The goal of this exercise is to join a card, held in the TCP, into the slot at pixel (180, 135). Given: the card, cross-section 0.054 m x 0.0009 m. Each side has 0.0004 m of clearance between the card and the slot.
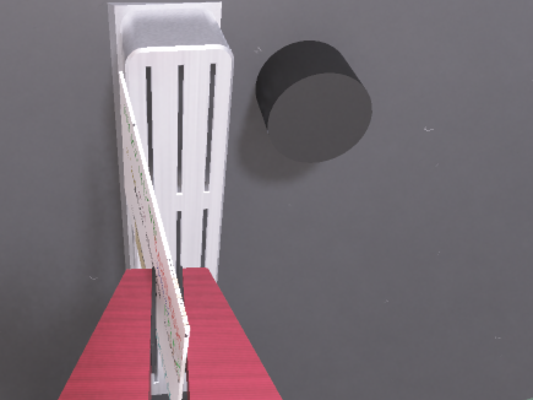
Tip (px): (123, 136)
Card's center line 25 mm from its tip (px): (136, 191)
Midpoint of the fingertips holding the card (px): (167, 278)
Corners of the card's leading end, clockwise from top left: (119, 75), (122, 74), (126, 187), (124, 187)
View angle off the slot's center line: 34°
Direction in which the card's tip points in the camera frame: [-0.23, -0.71, 0.66]

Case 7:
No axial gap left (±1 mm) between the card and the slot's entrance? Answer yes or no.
No
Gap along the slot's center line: 9.5 mm
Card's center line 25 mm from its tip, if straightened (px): (127, 182)
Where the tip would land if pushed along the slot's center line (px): (122, 122)
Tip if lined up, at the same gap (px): (183, 149)

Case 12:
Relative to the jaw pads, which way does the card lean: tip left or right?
Left

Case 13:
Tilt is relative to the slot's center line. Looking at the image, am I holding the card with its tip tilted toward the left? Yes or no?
Yes

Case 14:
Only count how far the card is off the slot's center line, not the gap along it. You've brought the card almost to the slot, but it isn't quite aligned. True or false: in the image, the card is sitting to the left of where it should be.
True

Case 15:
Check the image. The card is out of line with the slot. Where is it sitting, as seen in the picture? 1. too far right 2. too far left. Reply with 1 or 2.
2

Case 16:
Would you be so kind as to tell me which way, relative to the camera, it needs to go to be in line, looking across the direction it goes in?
Away from the camera

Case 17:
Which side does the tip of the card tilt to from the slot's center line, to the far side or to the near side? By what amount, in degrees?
11° to the near side

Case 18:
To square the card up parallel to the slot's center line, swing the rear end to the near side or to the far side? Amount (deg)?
11° to the near side
